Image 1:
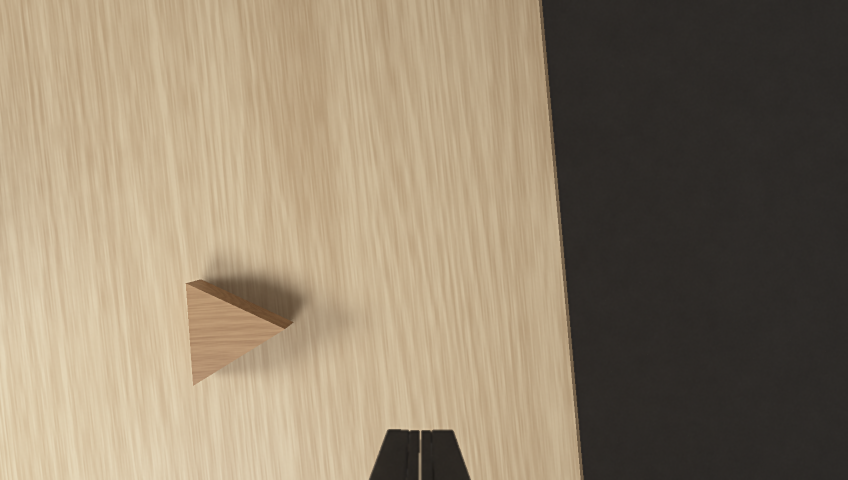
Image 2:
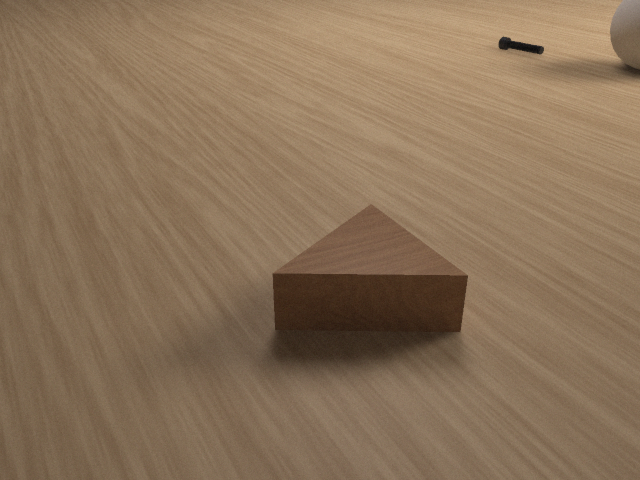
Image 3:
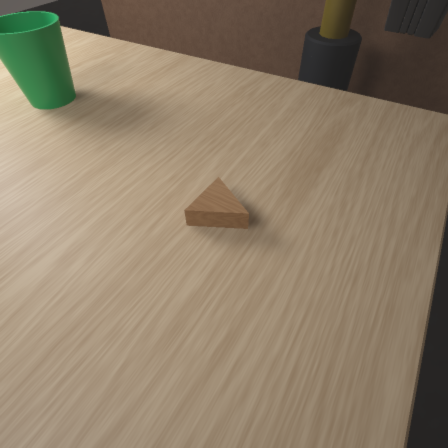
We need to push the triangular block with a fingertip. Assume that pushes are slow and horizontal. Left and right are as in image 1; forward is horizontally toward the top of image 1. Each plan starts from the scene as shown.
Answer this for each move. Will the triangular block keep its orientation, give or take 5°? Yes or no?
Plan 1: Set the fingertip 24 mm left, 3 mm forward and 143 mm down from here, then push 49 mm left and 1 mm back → Yes
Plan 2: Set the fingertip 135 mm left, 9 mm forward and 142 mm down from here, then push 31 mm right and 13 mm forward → No
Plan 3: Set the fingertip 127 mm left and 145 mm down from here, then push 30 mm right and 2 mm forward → Yes
